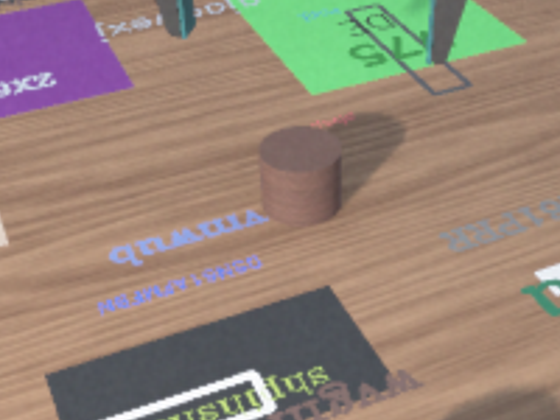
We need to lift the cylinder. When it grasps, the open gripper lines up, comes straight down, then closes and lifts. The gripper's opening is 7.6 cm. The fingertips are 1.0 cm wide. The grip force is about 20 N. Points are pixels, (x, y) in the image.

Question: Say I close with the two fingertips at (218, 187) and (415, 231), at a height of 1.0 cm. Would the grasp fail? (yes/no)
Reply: yes
